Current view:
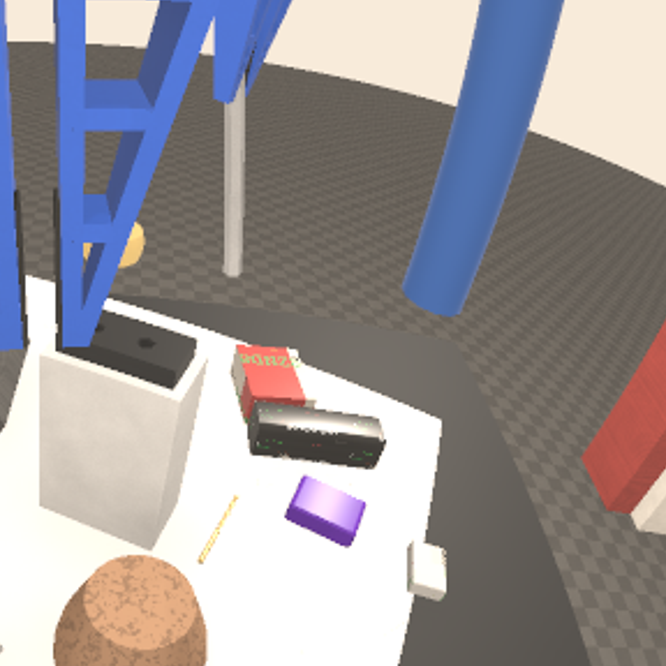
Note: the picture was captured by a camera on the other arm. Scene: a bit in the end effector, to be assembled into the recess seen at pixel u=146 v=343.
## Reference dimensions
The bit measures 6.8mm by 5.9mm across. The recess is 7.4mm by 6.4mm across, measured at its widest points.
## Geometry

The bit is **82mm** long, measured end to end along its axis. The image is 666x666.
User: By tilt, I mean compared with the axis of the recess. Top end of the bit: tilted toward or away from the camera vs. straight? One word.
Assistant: toward
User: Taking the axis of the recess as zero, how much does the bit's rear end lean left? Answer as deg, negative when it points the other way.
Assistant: 8
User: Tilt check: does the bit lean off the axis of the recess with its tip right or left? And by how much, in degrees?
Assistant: Right, 8°
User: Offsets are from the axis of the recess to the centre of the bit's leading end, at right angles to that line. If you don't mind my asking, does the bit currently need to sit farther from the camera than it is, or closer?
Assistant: farther
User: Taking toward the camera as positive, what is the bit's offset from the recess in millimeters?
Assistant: 5.5 mm
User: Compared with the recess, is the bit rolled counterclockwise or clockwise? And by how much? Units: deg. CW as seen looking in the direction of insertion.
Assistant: Hard to tell from this view: somewhere between 33° clockwise and 26° counterclockwise. I'd look again from closer, or from another side.
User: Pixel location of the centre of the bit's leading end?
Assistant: [232, 272]
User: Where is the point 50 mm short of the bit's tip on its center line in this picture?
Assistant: [234, 152]
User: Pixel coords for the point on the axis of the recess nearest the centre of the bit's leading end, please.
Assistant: [157, 253]
